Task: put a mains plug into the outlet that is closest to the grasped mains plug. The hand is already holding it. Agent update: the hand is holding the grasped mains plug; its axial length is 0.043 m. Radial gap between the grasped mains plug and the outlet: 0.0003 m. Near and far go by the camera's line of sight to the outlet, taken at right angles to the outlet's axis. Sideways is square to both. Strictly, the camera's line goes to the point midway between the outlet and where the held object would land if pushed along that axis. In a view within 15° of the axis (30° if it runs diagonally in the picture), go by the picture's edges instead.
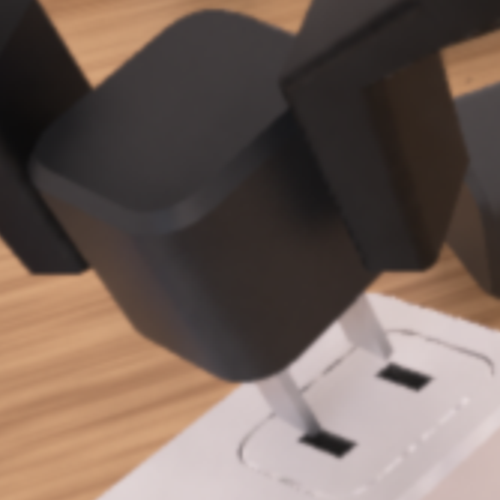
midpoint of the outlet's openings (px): [366, 409]
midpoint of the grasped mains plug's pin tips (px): [336, 386]
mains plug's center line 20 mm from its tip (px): [272, 269]
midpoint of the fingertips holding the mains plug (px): [247, 213]
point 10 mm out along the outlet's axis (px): [337, 340]
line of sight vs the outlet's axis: 56 degrees
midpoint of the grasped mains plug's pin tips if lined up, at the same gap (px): [362, 398]
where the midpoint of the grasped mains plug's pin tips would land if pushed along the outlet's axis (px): [341, 396]
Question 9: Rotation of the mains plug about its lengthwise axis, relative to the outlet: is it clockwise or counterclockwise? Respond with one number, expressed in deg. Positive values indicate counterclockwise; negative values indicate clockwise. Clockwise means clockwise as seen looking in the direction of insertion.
-1
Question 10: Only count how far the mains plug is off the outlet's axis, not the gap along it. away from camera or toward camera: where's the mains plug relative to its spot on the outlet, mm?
away from camera, 4.4 mm
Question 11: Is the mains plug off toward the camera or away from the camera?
away from the camera
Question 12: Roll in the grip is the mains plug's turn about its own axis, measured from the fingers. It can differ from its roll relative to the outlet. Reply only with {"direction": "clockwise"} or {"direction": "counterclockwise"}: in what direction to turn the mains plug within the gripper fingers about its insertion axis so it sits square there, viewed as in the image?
{"direction": "counterclockwise"}
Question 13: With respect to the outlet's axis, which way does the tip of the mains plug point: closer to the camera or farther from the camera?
farther
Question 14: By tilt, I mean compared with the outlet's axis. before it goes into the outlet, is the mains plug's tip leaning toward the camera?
no
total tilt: 13 degrees
